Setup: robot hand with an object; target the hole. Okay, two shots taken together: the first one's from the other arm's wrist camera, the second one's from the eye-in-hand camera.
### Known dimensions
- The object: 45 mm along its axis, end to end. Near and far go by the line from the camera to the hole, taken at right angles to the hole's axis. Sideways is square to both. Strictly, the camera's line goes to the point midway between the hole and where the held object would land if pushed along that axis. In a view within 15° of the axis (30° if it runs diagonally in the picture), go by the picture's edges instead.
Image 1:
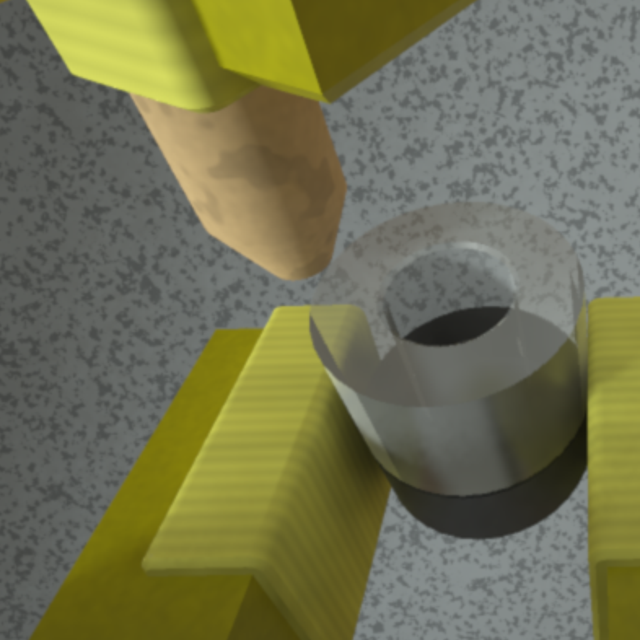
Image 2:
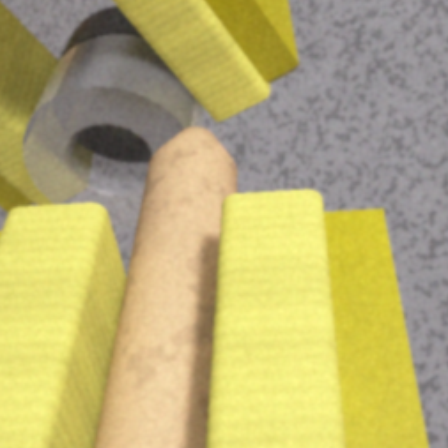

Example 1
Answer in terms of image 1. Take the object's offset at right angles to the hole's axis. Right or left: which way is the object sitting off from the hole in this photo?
left

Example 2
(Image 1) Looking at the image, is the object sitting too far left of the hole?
Yes

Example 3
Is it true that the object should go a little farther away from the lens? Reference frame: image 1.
No

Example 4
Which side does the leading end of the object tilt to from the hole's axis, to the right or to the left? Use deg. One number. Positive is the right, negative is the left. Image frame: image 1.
-2

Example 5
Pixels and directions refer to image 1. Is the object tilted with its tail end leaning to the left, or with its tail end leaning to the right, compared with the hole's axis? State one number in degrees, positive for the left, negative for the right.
-2
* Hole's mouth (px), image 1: x=448, y=290
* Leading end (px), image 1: x=302, y=259
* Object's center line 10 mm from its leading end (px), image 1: x=255, y=154
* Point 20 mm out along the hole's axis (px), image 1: x=383, y=57
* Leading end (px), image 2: x=196, y=142
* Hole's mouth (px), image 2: x=110, y=161
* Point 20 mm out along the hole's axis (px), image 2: x=77, y=273
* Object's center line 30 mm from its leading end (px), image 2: x=173, y=344
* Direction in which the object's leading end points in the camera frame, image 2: [-0.02, -0.63, 0.78]
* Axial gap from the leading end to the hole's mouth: 2 mm
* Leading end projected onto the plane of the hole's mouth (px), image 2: x=197, y=134
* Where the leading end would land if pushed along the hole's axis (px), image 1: x=309, y=275
